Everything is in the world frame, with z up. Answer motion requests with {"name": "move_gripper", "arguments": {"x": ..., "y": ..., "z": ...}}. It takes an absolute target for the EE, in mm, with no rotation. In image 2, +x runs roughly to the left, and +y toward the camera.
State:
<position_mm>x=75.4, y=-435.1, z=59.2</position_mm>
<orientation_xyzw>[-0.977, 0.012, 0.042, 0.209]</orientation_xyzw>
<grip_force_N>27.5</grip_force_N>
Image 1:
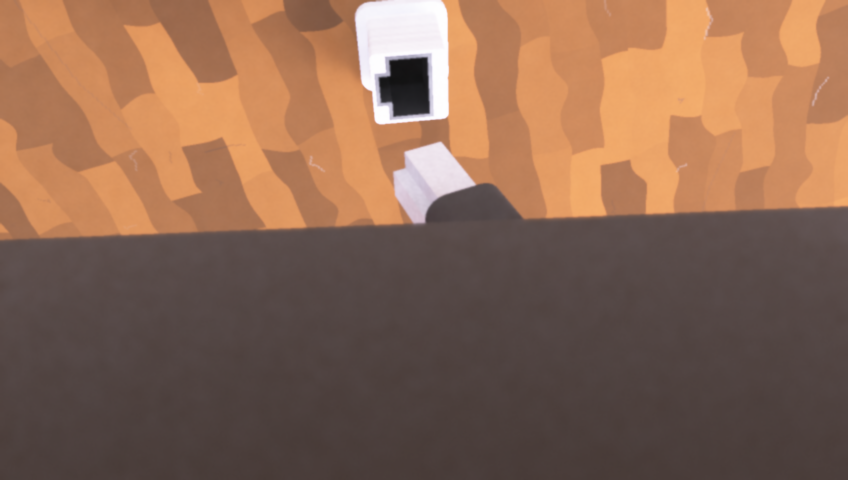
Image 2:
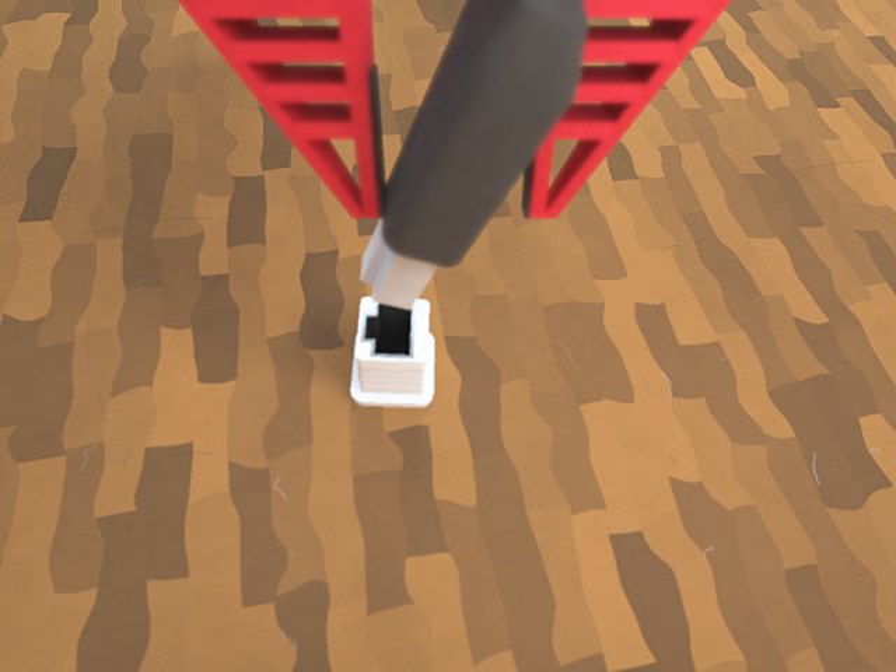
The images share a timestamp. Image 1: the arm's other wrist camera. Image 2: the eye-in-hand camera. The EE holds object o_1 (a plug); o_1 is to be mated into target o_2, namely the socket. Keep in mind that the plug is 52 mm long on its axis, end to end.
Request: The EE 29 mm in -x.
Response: {"name": "move_gripper", "arguments": {"x": 46.4, "y": -435.1, "z": 59.2}}
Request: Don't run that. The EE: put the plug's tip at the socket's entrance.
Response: {"name": "move_gripper", "arguments": {"x": 75.5, "y": -438.8, "z": 36.3}}
